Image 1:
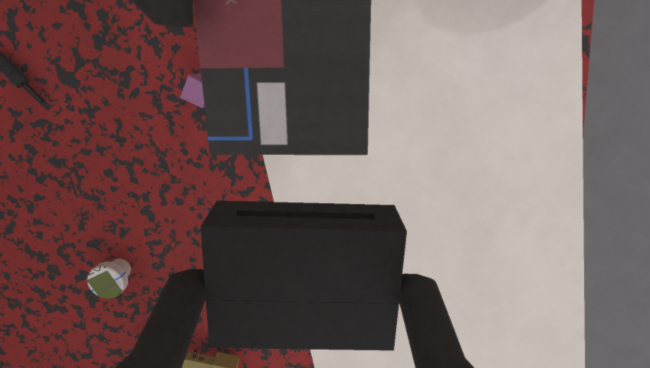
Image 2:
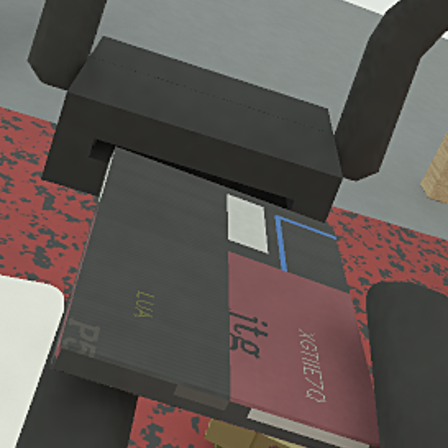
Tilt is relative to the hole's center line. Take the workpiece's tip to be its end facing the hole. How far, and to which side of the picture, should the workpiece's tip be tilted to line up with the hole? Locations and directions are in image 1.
3° to the left
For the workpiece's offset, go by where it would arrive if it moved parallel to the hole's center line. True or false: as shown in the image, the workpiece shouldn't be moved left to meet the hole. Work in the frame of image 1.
True
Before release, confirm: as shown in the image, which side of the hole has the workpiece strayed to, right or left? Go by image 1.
Left
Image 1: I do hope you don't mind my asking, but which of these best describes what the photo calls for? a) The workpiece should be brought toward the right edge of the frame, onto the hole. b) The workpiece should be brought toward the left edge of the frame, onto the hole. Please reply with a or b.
a
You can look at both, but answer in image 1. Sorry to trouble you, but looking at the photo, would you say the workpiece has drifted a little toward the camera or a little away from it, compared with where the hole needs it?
toward
